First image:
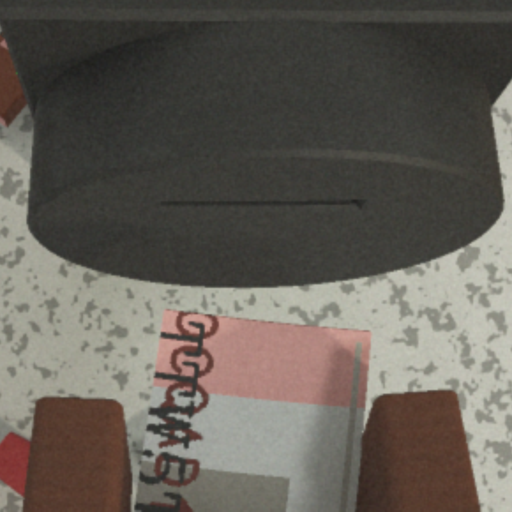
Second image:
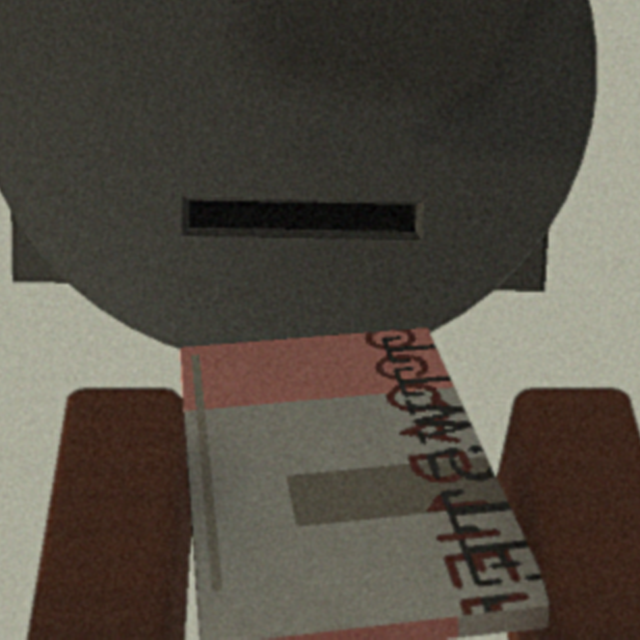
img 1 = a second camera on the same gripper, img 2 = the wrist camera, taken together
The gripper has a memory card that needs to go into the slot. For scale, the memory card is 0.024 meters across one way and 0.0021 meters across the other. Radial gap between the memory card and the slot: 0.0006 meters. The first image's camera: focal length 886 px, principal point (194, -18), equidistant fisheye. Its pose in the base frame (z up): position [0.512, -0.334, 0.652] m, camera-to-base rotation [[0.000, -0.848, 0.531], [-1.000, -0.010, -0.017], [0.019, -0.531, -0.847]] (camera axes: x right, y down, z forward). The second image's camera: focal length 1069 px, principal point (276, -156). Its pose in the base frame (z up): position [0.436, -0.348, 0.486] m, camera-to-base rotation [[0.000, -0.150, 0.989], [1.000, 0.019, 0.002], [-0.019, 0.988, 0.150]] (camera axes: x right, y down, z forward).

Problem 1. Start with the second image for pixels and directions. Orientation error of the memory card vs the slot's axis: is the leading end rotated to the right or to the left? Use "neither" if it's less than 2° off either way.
left

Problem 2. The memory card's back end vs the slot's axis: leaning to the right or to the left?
right

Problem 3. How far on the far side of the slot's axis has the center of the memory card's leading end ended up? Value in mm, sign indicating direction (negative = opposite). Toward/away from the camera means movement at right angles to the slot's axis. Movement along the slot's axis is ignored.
+5

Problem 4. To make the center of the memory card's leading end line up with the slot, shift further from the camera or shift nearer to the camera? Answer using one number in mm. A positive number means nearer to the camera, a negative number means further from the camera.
+5

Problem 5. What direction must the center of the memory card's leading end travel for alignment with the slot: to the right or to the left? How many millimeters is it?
0 mm

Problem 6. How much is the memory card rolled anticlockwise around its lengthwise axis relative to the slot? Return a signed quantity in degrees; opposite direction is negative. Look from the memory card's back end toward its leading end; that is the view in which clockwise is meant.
+1

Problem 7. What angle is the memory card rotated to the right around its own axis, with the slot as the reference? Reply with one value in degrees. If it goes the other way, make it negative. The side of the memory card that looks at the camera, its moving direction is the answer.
-1
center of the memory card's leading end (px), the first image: (267, 322)
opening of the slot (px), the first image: (260, 206)
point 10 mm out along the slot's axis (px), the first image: (262, 283)
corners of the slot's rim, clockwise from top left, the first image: (160, 202), (360, 201), (356, 209), (160, 210)
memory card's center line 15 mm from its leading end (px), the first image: (252, 449)
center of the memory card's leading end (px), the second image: (305, 346)
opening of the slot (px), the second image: (302, 218)
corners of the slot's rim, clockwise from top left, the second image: (188, 203), (417, 207), (416, 234), (188, 230)
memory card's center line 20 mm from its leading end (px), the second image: (346, 501)
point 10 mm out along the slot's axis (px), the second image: (305, 268)
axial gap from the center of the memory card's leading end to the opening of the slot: 16 mm
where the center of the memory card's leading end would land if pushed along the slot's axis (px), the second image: (301, 259)
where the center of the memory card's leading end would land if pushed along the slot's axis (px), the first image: (264, 195)
